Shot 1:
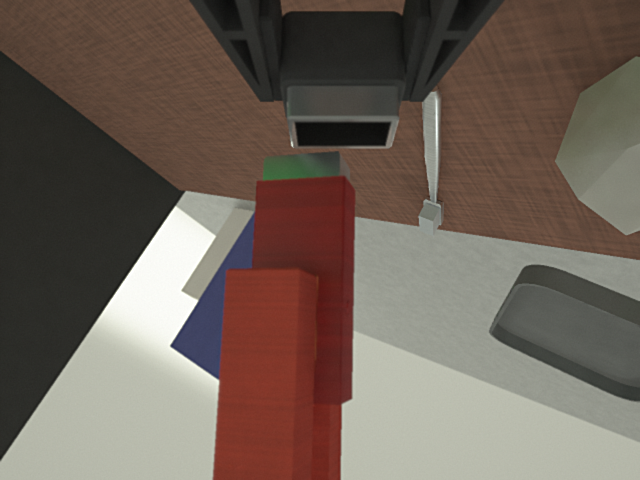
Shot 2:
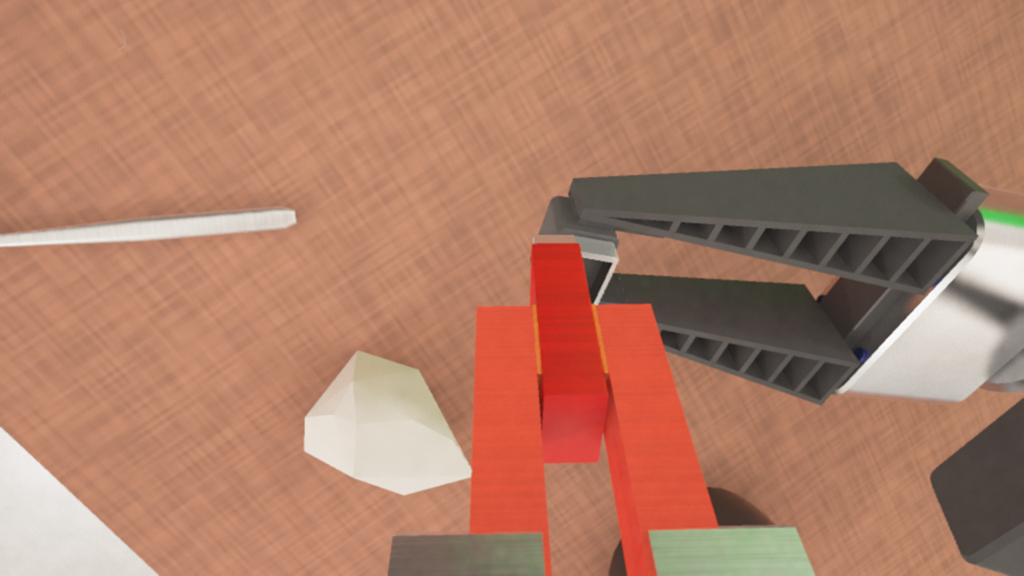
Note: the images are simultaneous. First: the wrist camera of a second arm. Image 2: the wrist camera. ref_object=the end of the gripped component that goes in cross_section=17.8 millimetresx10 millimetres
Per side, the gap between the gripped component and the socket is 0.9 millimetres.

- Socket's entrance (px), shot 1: (342, 134)
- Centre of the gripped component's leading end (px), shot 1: (307, 161)
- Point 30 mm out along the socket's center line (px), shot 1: (343, 273)
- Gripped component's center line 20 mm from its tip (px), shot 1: (305, 245)
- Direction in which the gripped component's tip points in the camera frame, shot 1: [0.02, -0.98, 0.19]
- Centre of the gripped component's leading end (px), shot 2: (551, 262)
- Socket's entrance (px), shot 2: (579, 286)
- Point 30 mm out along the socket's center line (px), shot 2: (599, 371)
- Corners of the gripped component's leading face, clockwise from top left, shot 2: (534, 235), (572, 234), (568, 287), (532, 288)
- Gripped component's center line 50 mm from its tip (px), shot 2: (571, 417)
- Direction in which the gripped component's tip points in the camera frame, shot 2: [-0.02, -0.63, 0.77]
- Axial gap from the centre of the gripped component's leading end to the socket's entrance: 1.5 mm
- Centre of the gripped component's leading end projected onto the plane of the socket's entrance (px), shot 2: (551, 258)
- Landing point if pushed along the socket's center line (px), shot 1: (308, 155)
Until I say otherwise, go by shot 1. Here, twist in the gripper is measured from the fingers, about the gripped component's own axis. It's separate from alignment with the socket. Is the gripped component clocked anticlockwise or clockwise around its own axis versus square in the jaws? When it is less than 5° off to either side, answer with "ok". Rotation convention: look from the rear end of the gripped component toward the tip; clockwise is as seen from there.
ok
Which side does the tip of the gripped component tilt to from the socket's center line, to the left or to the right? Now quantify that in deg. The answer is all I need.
Right, 1.4°
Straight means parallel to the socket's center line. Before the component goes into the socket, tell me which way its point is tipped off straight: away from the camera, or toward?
Toward
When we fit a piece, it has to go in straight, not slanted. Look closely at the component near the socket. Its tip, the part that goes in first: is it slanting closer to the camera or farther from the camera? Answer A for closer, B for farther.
A
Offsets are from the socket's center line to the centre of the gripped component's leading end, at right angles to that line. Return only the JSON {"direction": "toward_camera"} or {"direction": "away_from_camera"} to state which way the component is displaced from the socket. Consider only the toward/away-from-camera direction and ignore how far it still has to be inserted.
{"direction": "away_from_camera"}
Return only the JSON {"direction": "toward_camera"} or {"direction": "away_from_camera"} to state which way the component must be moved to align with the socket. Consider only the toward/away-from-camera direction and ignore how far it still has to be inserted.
{"direction": "toward_camera"}
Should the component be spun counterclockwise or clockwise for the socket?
Clockwise
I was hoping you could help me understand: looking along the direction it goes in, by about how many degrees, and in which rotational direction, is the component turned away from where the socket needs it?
14.5° counterclockwise
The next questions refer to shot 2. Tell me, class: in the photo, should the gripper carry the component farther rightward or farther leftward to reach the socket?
It should carry it farther rightward.
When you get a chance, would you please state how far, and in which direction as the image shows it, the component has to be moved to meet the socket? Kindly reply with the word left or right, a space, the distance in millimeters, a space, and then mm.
right 5.8 mm
